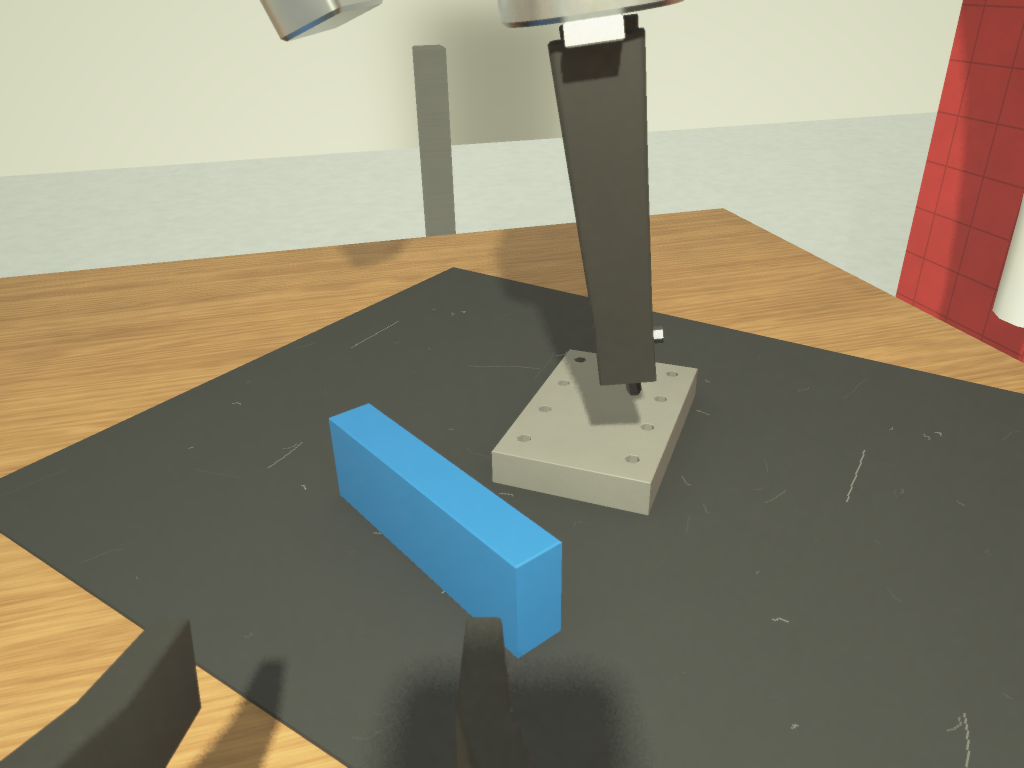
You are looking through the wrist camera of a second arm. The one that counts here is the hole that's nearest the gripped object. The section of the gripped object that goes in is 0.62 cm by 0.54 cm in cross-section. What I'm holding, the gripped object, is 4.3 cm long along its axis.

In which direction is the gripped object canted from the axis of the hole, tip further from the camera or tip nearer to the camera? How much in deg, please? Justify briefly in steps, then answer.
If it were straight, the gripped object would be seen about 62° from end-on
It's seen about 30° from end-on
Its tail end leans 62 - 30 = 32° nearer to the camera, so its tip points further from the camera
Final answer: 32° further
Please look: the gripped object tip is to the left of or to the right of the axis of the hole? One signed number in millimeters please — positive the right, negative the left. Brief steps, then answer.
Tip at (634, 390), hole at (632, 458)
Gap along the axis ≈ 33.5 mm
Pushed straight in, it lands at (630, 457)
Its miss has a component of 2.3 px to the left
Scale that way ≈ 2.32 px/mm
Offset = 2.3 / 2.32 = 1.0 mm
Final answer: -1.0
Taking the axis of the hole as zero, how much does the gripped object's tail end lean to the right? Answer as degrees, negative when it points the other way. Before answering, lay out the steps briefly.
Tip at (634, 390)
10 mm back along its center line: (632, 378)
If it were straight, that would be at (635, 368)
The difference has a component of 2.9 px to the left
At about 2.48 px/mm, that's 2.9 / 2.48 = 1.2 mm
Its tail end leans asin(1.2 / 10) = 7° that way, so its tip points to the right
Final answer: -7
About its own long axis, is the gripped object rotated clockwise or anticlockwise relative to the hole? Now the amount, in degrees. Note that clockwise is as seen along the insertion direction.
Hard to tell from this view: probably between 3° clockwise and 27° anticlockwise. I'd look again from closer, or from another side.
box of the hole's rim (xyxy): [625, 454, 639, 462]
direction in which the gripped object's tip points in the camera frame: [0.21, 0.49, 0.85]
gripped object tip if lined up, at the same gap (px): (636, 391)
